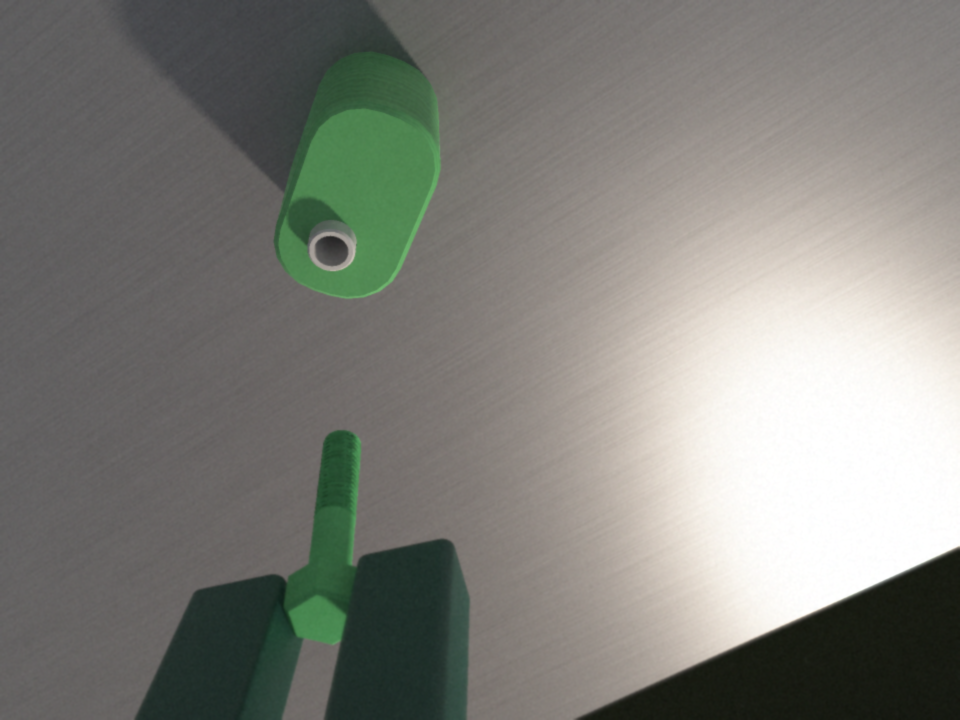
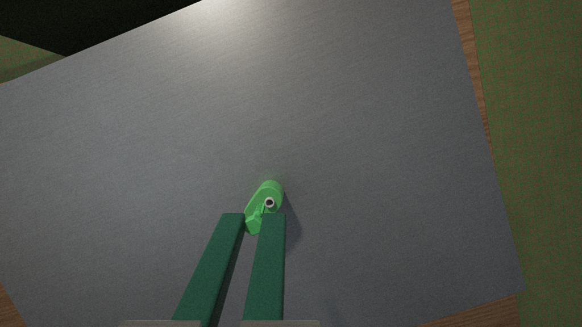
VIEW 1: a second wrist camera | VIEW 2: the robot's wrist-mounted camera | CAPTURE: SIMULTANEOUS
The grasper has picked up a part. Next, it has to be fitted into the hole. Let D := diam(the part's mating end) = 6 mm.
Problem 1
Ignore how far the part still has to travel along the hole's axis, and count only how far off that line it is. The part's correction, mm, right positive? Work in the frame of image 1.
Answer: -5.9 mm

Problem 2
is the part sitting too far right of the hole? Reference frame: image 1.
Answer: yes

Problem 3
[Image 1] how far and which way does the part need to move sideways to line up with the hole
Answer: 5.9 mm left

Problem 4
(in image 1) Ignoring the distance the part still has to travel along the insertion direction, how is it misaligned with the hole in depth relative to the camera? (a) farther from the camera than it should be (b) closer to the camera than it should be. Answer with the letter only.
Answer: a

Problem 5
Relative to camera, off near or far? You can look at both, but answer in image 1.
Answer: Far

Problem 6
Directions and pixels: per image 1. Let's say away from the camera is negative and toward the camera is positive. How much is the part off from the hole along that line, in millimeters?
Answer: -9.6 mm
